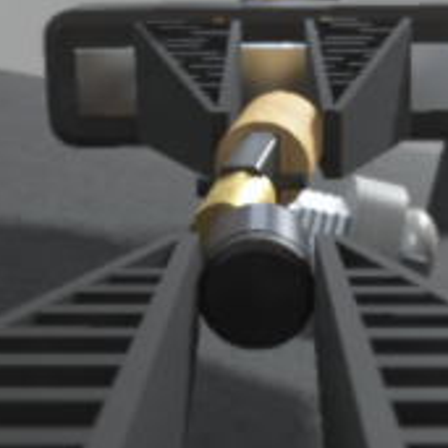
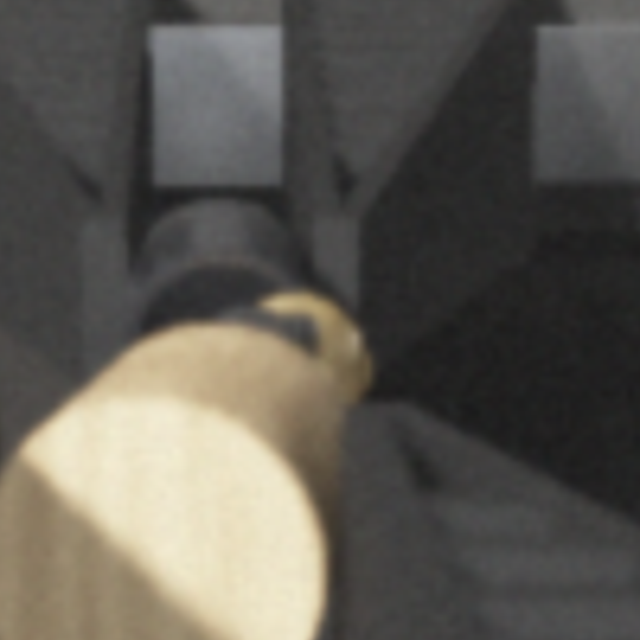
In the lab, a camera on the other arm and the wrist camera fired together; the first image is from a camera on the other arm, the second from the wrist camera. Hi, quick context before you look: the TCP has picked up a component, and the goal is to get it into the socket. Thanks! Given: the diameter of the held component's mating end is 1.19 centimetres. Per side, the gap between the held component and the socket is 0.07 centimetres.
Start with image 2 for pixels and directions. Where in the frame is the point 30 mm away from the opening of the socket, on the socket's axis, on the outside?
[223, 443]
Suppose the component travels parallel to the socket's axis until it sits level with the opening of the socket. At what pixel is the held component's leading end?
[292, 341]
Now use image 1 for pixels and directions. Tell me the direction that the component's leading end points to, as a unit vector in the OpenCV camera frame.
[-0.12, 0.32, -0.94]
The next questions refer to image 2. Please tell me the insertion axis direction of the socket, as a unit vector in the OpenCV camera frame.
[-0.02, -0.20, 0.98]
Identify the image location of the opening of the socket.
[221, 347]
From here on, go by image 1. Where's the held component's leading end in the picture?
[223, 234]
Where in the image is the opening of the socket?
[258, 251]
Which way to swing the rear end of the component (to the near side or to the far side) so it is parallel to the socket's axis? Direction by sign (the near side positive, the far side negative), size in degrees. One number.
-5
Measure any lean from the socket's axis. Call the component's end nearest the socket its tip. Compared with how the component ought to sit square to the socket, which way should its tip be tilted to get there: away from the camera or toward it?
Toward it
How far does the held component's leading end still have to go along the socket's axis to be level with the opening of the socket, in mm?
9.0 mm
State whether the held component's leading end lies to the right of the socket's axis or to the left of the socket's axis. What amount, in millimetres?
Left, 6.0 mm
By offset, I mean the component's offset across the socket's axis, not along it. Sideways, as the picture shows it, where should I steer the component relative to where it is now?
Further right
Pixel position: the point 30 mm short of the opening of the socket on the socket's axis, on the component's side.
[259, 207]
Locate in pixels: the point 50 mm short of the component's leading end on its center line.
[268, 156]
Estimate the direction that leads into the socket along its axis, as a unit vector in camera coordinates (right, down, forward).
[0.04, 0.25, -0.97]
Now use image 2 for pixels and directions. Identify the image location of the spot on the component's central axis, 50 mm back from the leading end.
[198, 500]
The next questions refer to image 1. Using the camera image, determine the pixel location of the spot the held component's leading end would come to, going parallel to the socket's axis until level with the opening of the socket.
[221, 248]
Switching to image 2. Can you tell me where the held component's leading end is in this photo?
[295, 367]
